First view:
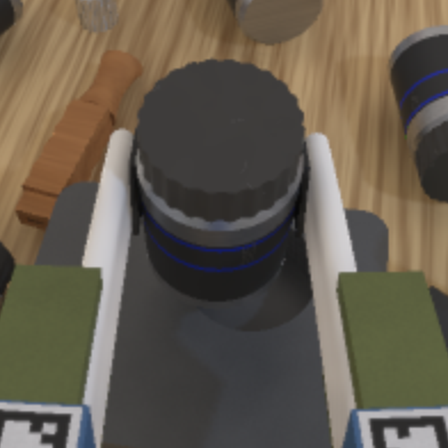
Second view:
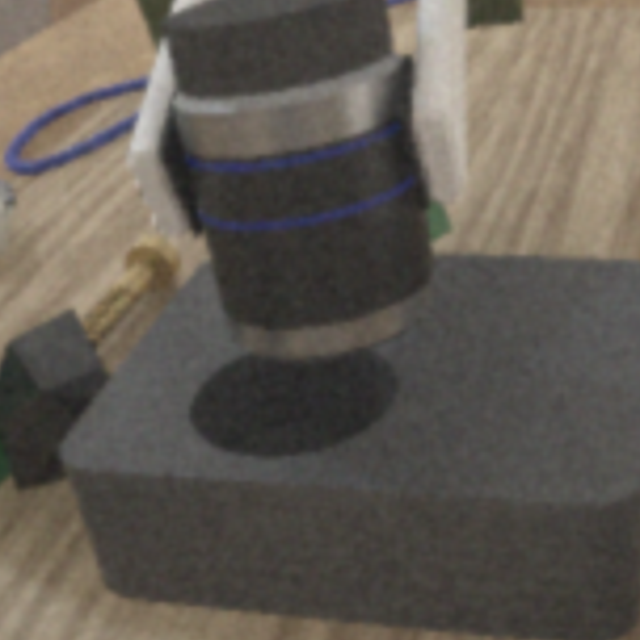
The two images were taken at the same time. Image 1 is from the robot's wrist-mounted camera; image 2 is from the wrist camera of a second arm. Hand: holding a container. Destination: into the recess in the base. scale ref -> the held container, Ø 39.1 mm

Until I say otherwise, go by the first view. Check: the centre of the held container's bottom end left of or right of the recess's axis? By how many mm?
left, 10.0 mm

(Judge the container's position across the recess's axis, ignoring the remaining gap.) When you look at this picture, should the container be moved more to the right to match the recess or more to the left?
right

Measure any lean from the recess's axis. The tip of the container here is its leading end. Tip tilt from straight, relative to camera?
4.6° away from the camera.

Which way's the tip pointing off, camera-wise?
Away from the camera.

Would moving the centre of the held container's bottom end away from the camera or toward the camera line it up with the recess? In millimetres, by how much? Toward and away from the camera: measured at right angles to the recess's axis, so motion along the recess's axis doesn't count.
away, 1.1 mm

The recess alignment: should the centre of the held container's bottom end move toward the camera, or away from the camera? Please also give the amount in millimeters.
away, 1.1 mm

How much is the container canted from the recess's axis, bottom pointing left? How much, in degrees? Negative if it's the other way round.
3.7

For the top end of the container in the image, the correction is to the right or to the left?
left

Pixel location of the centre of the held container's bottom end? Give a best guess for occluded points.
[216, 248]

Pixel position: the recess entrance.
[251, 271]

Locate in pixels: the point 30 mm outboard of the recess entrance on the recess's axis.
[250, 215]

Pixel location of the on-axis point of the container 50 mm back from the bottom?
[220, 147]

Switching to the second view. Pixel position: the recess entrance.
[293, 394]

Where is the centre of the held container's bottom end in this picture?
[334, 316]

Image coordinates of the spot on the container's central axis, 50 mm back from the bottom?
[282, 52]

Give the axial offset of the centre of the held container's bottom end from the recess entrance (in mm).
15.9 mm

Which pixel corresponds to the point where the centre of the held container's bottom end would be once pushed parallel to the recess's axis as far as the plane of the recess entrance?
[345, 388]

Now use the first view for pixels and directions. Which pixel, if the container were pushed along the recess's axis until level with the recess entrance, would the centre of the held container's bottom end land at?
[218, 276]

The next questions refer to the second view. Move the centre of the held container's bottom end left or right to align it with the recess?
left
